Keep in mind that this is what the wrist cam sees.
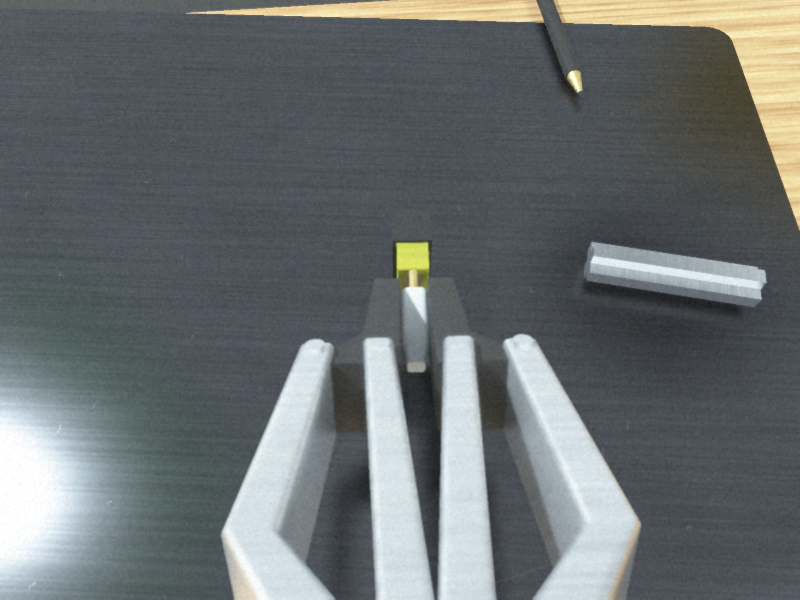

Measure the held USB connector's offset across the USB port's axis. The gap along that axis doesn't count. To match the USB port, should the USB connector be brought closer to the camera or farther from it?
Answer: Farther
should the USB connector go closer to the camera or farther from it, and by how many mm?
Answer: farther from the camera, 5 mm
